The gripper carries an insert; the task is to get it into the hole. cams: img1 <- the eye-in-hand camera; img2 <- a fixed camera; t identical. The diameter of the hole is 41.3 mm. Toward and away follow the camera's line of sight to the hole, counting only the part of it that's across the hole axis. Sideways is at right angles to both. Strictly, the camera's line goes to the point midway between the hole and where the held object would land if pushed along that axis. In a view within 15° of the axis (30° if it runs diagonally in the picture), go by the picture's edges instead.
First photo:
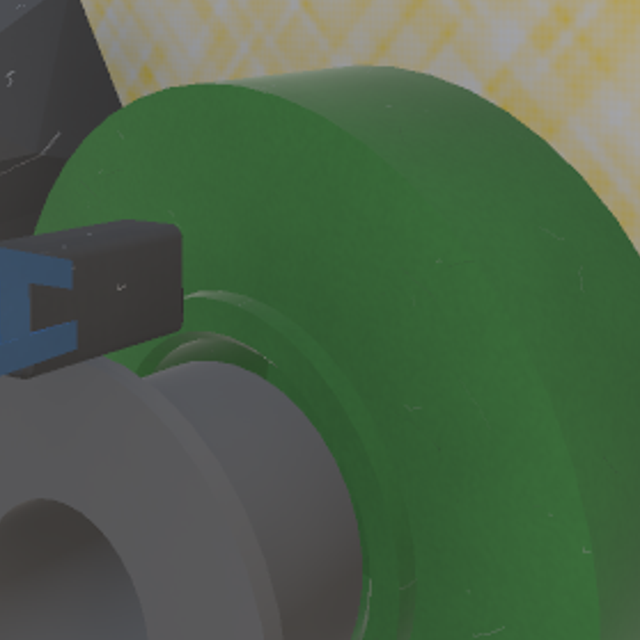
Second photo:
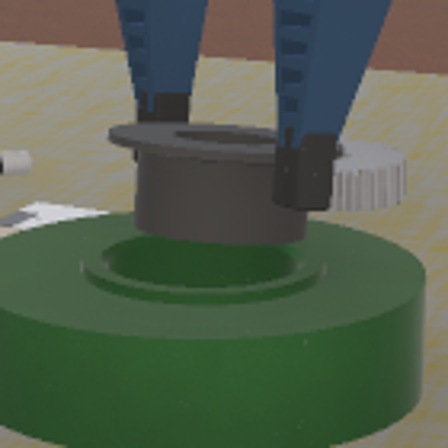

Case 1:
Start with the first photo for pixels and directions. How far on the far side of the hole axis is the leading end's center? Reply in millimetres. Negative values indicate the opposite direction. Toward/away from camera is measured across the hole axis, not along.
-5.7
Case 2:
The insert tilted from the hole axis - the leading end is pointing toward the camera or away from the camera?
away
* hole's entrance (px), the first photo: (231, 515)
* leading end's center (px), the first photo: (225, 530)
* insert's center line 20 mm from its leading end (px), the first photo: (61, 624)
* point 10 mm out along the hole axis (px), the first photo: (156, 557)
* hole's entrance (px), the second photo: (202, 258)
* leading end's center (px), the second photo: (219, 230)
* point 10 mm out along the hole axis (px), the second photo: (203, 213)
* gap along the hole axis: 5.0 mm
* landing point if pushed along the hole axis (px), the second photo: (219, 252)
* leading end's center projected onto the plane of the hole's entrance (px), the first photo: (261, 509)
